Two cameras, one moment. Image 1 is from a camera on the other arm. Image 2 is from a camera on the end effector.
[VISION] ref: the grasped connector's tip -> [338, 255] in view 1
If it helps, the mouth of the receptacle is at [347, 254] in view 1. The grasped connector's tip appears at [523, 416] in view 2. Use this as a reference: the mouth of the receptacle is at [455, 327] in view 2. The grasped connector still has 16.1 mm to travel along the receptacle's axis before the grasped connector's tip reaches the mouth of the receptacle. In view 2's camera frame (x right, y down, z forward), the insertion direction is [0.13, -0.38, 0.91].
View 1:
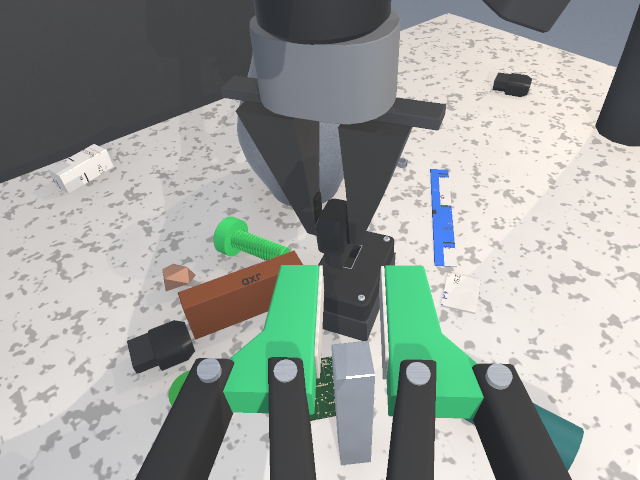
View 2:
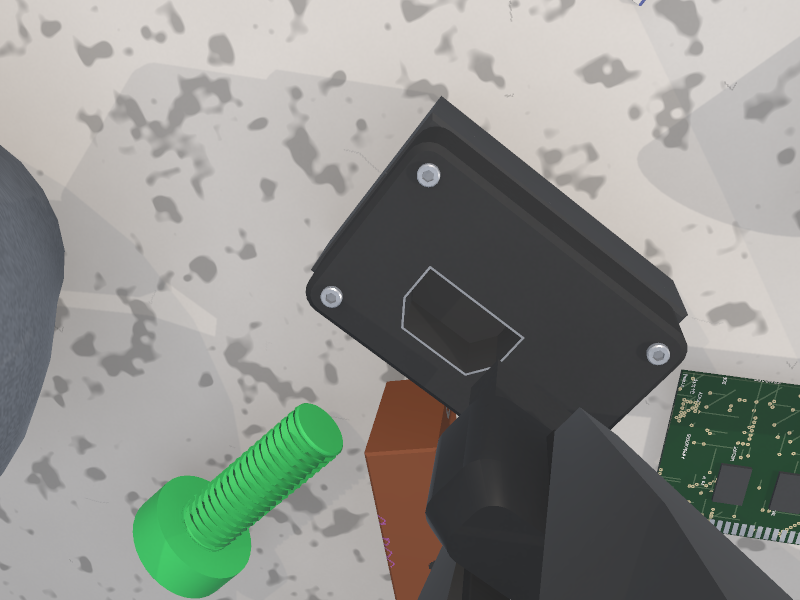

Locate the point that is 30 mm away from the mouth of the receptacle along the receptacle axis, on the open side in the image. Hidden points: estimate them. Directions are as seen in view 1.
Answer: [346, 222]
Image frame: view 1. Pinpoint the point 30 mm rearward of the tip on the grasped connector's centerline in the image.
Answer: [334, 220]
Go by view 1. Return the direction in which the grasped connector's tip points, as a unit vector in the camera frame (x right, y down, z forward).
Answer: [0.10, 0.71, 0.70]
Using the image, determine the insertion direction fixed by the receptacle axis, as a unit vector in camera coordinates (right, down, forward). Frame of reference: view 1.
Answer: [0.05, 0.72, 0.70]
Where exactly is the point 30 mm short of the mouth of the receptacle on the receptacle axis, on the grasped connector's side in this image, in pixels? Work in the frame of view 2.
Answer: [441, 401]
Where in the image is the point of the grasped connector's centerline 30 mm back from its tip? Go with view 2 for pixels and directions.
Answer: [520, 524]
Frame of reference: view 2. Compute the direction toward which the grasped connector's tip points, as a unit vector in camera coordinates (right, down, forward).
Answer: [0.14, -0.43, 0.89]
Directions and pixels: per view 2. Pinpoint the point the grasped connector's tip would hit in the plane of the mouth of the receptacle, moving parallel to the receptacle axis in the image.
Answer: [523, 376]
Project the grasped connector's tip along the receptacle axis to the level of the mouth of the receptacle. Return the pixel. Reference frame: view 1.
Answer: [339, 272]
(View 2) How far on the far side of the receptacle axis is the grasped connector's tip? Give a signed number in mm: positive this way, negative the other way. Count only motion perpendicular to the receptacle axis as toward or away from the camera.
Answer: 9
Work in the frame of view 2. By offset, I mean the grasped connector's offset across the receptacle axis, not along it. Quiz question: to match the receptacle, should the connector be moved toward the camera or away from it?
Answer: Toward it
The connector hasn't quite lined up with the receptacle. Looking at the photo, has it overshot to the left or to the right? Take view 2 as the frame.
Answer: It has overshot to the right.
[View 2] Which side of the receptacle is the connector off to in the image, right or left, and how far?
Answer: Right, 14 mm
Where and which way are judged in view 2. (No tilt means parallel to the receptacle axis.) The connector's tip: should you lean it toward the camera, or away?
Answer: away
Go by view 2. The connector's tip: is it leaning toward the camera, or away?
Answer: toward
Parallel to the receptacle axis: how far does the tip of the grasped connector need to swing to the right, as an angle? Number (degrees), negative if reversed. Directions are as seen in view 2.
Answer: 0
